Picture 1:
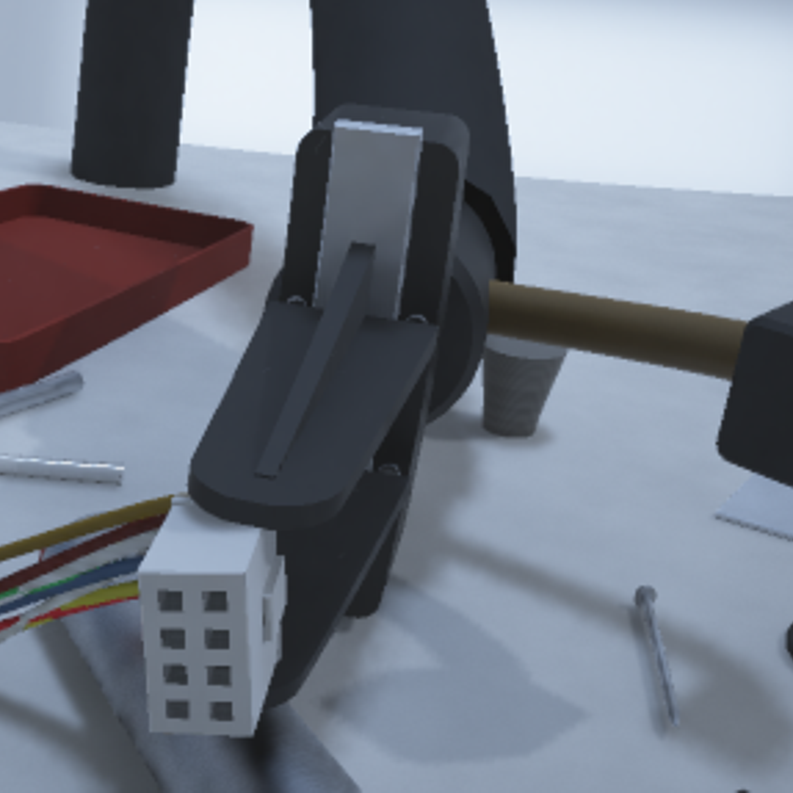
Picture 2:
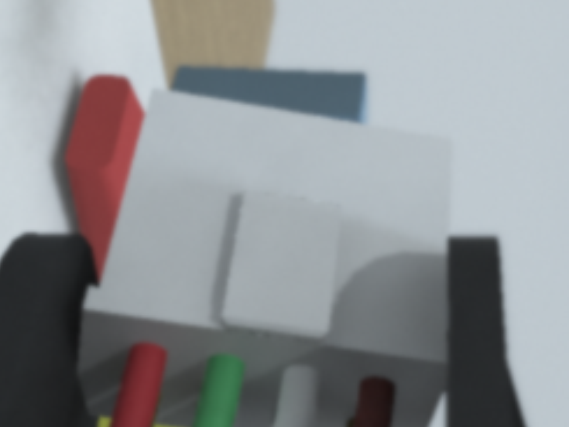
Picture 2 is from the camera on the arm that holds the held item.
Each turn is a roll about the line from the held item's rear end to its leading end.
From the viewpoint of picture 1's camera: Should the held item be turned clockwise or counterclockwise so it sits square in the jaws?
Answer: clockwise
